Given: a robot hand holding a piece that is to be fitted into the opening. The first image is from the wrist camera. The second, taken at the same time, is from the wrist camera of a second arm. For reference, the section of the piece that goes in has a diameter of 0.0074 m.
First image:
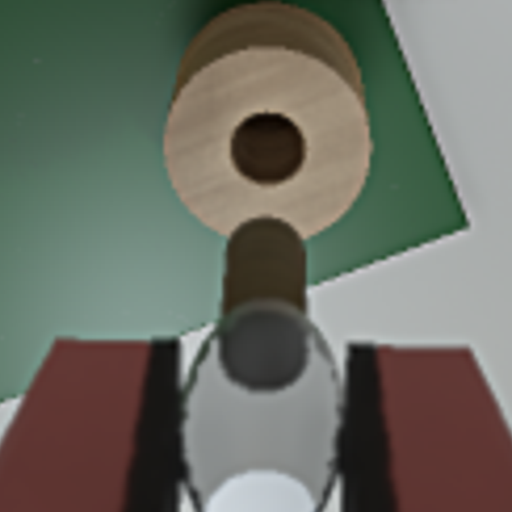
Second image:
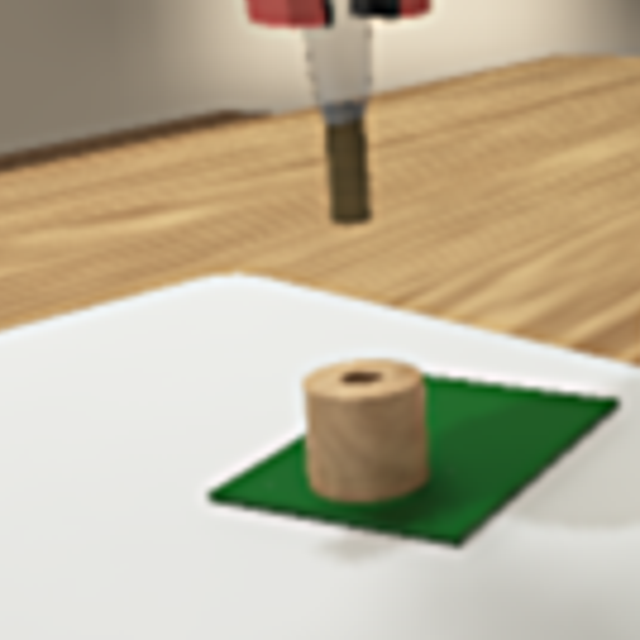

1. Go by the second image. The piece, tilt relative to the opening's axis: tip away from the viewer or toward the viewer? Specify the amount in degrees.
0°
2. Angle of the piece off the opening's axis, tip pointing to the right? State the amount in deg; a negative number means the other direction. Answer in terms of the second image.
0
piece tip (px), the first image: [265, 252]
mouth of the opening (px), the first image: [267, 148]
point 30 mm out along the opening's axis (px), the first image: [265, 252]
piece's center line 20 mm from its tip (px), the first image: [263, 345]
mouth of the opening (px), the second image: [362, 377]
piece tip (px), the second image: [351, 221]
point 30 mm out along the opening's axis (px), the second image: [351, 220]
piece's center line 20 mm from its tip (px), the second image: [343, 111]
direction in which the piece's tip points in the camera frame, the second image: [0.03, 0.96, 0.29]
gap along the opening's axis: 29.9 mm
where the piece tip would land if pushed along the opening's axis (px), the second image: [362, 377]
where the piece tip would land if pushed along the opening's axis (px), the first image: [267, 148]
